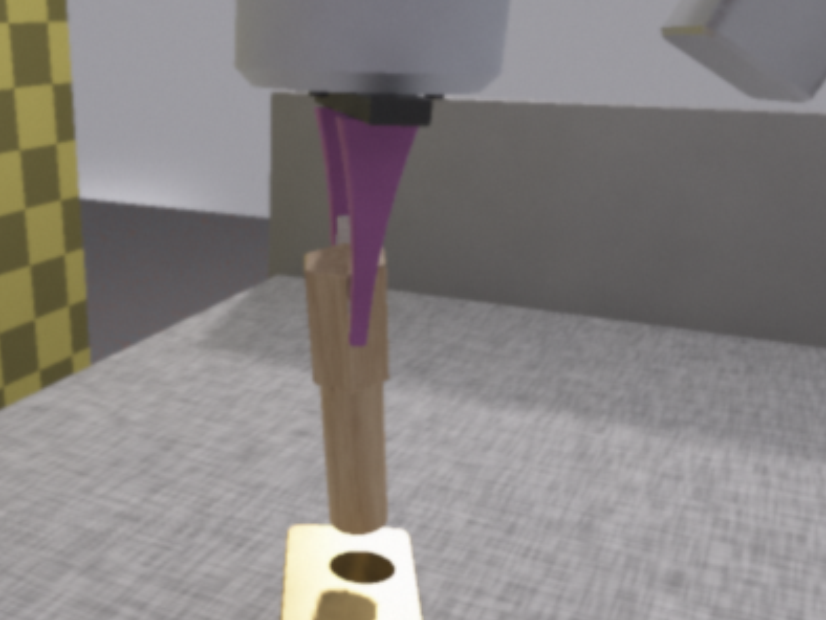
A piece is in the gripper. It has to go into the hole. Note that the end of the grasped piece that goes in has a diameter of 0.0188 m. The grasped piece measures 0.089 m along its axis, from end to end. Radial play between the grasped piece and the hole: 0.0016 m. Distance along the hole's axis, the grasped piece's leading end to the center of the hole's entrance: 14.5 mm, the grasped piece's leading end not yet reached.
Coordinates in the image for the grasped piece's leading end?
[358, 518]
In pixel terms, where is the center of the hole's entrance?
[362, 566]
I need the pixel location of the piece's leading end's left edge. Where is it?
[329, 518]
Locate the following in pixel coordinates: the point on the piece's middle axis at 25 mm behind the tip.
[355, 453]
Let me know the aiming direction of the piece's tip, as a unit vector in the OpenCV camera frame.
[0.11, 0.84, 0.53]
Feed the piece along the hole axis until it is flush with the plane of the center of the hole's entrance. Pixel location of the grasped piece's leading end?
[356, 557]
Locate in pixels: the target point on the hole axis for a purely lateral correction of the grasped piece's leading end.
[364, 527]
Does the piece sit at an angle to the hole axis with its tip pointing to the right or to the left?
right
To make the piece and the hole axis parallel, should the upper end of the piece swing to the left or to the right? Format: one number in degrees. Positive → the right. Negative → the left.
+5
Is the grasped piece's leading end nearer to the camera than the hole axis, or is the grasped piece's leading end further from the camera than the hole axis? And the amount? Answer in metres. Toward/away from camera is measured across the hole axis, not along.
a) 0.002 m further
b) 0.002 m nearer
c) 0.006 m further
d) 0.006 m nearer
c
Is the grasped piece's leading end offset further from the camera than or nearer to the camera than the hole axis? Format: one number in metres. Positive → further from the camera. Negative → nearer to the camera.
+0.006
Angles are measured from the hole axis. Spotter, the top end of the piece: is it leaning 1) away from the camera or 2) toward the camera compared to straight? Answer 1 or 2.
2
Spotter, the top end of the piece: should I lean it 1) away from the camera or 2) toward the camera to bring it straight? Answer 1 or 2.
1
